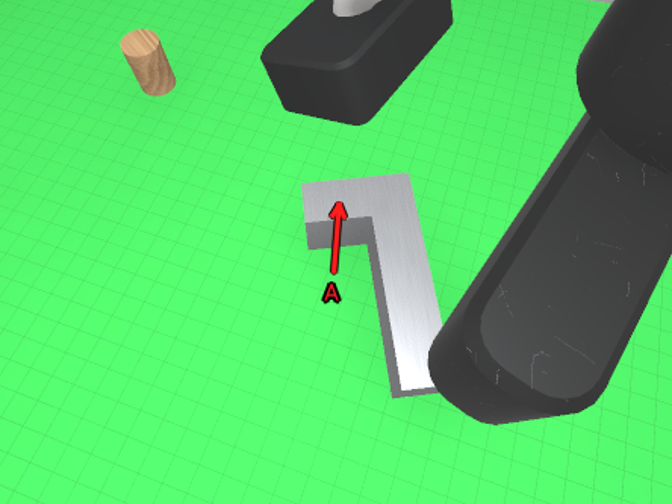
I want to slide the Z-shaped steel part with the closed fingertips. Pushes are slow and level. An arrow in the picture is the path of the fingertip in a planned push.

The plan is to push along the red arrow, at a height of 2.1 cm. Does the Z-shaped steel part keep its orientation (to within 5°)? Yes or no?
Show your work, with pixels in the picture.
The push goes from [333, 271] to [339, 204].
In the picture, it goes mostly up.
The center of mass is at [400, 282].
The push's line passes left of the center of mass.
Pushing up, left of the center of mass, turns it clockwise.
Answer: No
